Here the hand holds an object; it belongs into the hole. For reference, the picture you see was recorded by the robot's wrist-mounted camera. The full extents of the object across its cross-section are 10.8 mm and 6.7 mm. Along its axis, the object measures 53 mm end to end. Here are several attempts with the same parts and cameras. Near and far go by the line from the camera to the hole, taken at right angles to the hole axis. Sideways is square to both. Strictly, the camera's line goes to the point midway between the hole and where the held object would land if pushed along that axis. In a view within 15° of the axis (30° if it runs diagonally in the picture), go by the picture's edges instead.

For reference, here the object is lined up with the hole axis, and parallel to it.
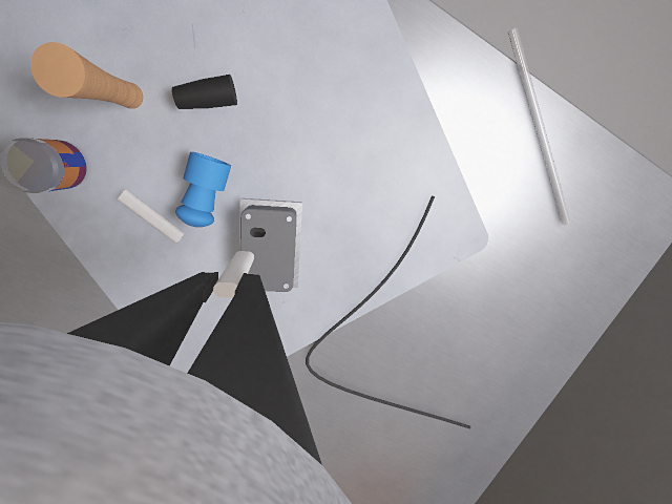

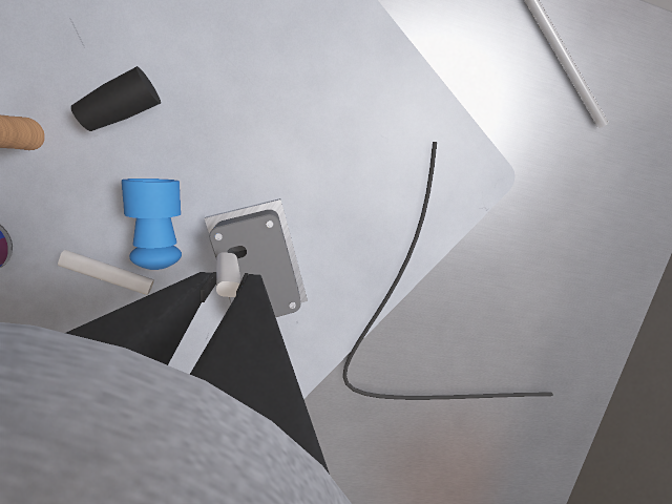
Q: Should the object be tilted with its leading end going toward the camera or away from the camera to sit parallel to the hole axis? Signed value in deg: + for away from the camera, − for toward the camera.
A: -4.0
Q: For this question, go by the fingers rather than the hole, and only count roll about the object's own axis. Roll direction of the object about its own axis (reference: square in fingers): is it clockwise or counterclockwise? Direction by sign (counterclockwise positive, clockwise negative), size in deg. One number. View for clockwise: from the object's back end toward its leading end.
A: -7.2
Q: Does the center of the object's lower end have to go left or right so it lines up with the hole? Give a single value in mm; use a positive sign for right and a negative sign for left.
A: 3.6
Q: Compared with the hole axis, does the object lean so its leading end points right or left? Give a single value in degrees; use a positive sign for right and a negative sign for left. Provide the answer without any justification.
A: -7.0
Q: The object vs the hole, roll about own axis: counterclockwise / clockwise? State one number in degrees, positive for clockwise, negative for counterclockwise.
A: 24.5
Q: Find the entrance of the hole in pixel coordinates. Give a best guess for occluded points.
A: (236, 252)

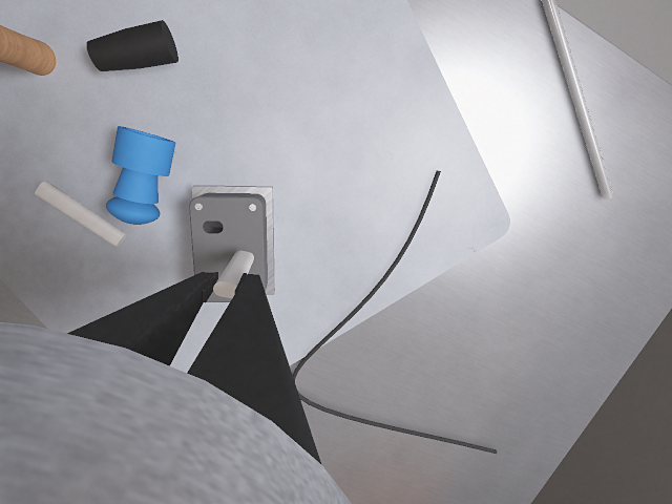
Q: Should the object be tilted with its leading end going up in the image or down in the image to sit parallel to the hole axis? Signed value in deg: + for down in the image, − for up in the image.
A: 0.0
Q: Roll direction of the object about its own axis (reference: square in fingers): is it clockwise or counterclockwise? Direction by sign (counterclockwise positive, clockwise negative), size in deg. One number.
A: -9.6
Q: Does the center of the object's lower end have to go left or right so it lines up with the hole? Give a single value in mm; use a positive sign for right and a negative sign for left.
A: -17.7
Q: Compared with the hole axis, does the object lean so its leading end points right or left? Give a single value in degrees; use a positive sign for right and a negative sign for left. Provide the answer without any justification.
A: 0.0
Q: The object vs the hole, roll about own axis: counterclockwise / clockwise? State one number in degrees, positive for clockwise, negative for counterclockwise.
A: 12.5
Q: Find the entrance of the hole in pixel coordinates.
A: (213, 227)

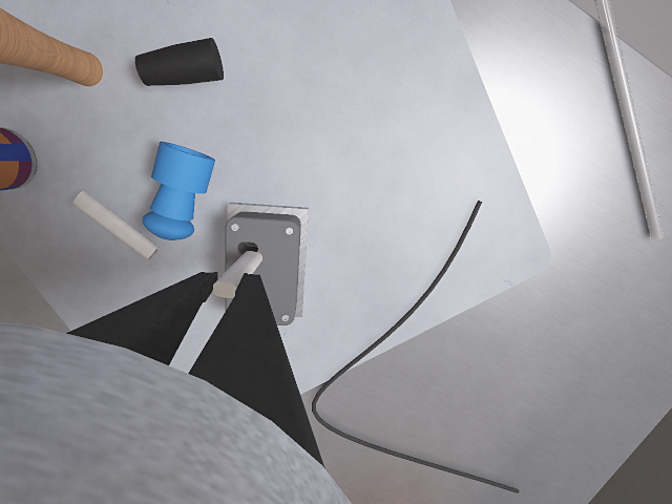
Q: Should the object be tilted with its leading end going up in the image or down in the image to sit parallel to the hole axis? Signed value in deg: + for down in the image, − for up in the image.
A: -0.1
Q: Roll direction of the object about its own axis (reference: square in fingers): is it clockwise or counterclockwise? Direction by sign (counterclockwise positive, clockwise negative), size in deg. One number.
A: -6.3
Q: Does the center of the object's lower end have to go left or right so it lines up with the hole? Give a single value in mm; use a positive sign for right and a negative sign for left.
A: -2.6
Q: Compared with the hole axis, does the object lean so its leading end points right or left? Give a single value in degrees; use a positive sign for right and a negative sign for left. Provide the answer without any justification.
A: 3.0
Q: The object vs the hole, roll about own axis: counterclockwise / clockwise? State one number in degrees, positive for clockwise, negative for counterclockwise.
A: 6.3
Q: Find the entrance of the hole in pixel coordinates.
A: (247, 248)

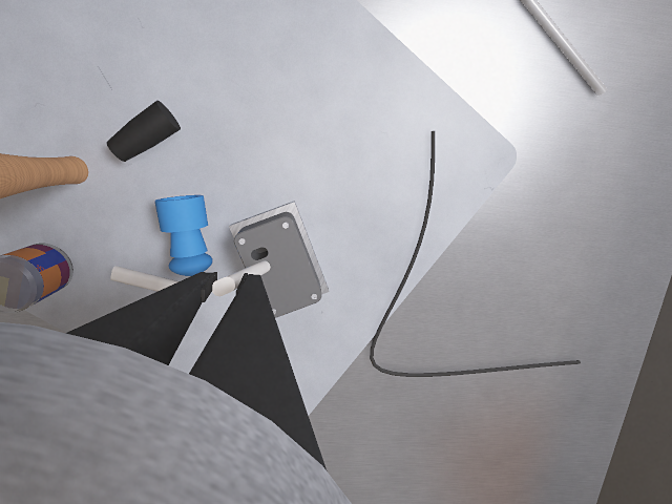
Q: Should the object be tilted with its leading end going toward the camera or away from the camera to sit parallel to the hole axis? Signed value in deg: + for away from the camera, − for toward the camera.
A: -3.7
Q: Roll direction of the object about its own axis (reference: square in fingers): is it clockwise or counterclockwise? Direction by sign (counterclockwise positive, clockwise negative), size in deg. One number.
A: 27.7
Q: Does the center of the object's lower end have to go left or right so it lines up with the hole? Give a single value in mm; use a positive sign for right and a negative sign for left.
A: -3.8
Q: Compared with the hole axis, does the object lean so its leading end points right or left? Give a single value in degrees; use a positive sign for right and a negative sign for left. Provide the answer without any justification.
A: 13.7
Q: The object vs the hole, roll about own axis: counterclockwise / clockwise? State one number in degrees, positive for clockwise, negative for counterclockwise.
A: -4.4
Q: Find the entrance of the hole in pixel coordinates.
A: (259, 253)

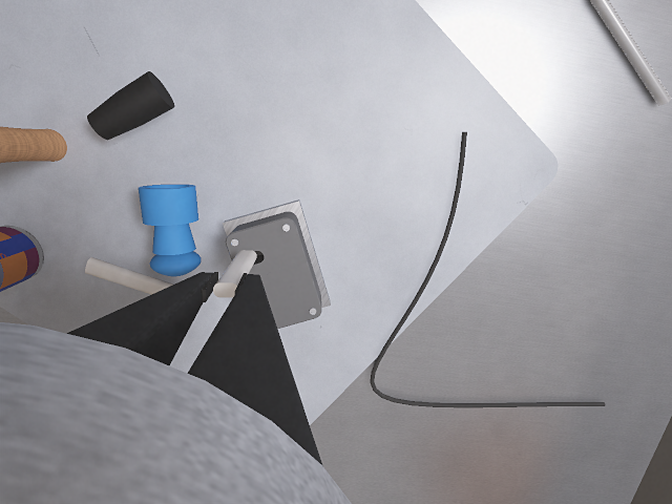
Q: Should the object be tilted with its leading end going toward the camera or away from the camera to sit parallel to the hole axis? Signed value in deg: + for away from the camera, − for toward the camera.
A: -0.1
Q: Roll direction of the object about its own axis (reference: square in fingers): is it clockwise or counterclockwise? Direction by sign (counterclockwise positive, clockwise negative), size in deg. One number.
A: 2.9
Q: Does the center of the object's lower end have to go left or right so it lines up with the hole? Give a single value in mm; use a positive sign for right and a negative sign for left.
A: 3.9
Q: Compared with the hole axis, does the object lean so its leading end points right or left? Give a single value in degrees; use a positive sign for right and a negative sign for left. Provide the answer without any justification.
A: -0.1
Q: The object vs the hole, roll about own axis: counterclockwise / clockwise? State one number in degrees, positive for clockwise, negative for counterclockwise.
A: 16.9
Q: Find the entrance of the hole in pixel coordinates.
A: (254, 258)

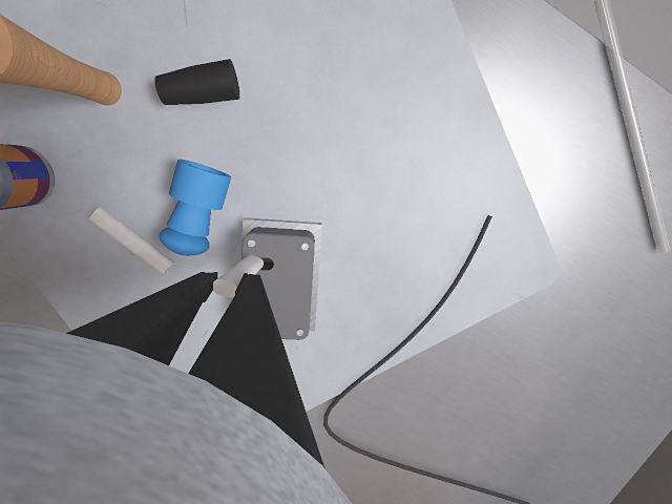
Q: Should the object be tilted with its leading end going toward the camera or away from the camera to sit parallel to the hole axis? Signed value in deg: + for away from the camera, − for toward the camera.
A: 0.0
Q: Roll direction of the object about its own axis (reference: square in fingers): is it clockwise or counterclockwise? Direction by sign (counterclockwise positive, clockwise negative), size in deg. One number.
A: -14.6
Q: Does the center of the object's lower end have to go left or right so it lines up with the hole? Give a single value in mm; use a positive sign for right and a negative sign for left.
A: 5.1
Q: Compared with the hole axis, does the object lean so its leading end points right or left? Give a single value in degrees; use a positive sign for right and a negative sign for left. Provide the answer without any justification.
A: 4.7
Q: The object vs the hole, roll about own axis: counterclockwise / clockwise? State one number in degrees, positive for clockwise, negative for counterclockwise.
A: 14.4
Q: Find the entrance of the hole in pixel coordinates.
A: (263, 263)

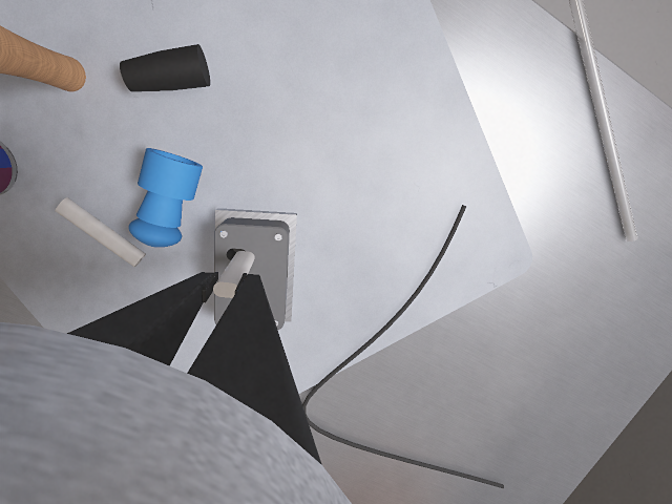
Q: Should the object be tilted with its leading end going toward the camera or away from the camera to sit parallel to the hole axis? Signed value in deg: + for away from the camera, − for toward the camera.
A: 0.0
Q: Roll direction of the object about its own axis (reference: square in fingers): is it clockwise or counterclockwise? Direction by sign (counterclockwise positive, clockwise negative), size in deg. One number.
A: -3.8
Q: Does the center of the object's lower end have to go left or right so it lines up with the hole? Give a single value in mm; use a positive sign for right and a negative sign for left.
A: -4.3
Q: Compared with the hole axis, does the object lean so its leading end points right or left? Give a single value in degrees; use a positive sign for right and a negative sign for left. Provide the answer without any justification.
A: 0.0
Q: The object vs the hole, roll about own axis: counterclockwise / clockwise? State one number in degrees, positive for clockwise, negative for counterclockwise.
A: 3.8
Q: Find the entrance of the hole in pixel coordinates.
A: (236, 255)
